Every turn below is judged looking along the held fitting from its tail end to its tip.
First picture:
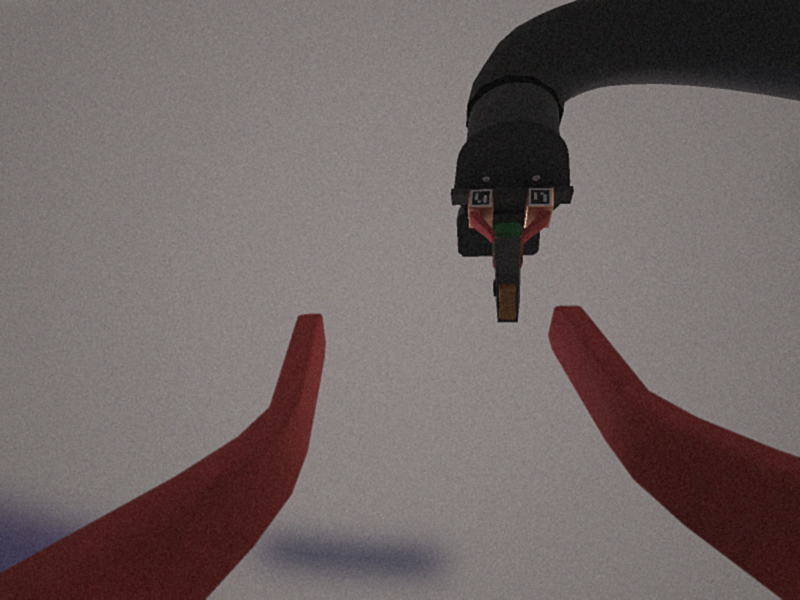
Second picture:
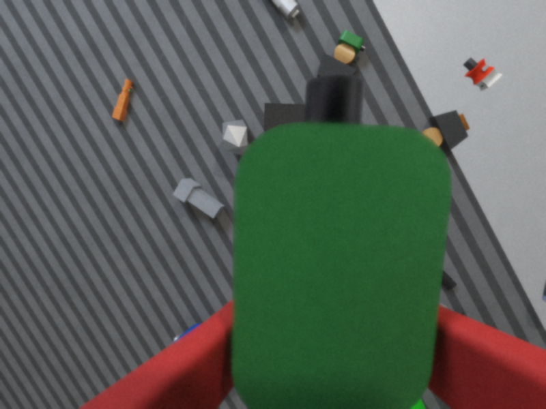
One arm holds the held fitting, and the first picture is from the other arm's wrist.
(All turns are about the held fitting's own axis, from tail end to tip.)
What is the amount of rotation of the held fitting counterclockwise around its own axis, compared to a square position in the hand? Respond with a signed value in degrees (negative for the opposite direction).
-3
